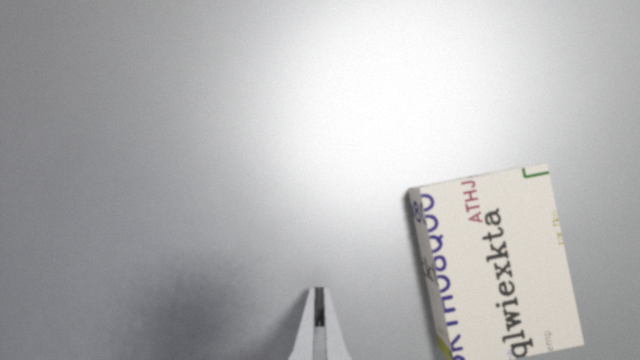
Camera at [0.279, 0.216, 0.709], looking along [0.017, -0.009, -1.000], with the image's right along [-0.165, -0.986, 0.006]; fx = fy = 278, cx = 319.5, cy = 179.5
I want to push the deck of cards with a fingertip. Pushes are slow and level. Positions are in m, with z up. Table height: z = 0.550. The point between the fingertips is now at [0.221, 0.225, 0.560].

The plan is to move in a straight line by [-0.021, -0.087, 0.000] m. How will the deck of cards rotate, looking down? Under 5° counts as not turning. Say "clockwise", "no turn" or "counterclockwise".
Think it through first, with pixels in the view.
The push goes from [319, 295] to [485, 308].
In the view, it goes mostly right.
The center of mass is at [490, 261].
The push's line passes below the center of mass.
Pushing right, below the center of mass, turns it counterclockwise.
Answer: counterclockwise
